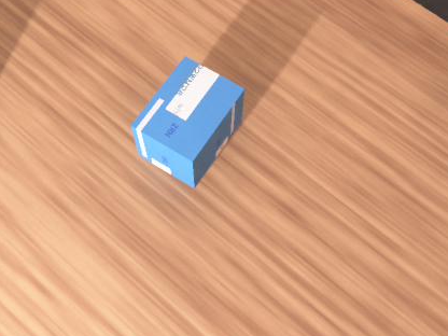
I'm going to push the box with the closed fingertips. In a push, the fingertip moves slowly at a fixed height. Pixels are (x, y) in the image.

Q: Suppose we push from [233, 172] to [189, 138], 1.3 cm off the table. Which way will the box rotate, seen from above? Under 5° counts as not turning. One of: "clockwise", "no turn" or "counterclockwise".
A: clockwise
